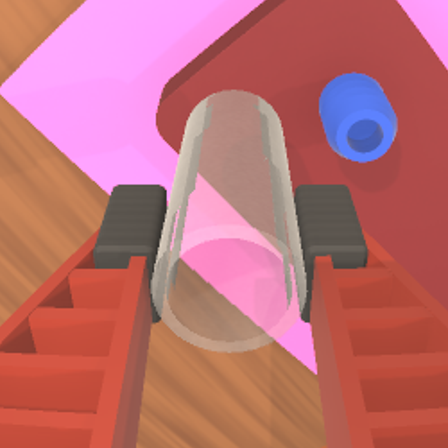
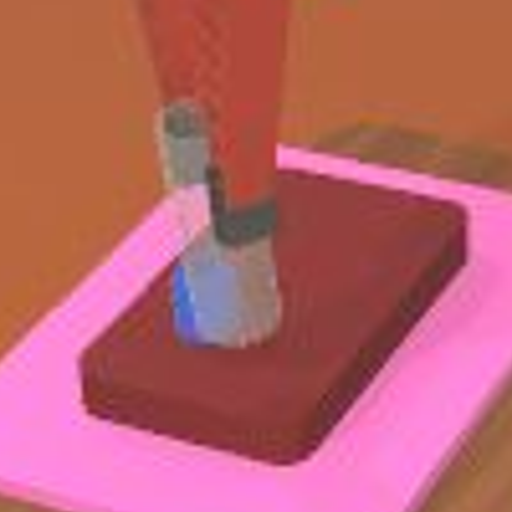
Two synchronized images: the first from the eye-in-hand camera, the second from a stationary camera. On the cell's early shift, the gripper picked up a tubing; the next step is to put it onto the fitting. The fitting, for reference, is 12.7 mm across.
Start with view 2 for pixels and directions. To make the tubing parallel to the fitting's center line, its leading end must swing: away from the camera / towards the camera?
towards
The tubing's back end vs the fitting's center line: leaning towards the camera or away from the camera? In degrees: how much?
2° towards
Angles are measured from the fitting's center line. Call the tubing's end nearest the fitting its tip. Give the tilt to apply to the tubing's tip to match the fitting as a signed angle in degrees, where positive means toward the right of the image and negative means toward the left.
-5°
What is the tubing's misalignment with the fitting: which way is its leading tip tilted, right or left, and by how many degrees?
Right, 5 degrees
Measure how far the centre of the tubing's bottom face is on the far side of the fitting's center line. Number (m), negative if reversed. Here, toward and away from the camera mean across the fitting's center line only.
-0.0214
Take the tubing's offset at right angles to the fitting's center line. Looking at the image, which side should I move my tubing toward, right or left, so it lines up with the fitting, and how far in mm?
Left, 6.1 mm
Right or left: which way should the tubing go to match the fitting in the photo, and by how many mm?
Left, 6.1 mm
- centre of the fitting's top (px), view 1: [365, 136]
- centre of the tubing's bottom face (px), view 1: [233, 136]
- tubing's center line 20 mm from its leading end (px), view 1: [232, 188]
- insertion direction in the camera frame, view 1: [-0.02, -0.51, 0.86]
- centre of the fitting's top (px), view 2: [202, 266]
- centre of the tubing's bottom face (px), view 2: [239, 320]
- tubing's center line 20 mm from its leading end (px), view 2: [222, 233]
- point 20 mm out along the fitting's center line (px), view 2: [193, 178]
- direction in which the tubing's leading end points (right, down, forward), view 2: [0.13, 0.84, 0.53]
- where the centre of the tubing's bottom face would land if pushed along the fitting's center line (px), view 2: [239, 324]
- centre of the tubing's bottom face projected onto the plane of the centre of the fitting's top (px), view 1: [233, 133]
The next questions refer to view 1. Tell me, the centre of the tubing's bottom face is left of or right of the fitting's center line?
left
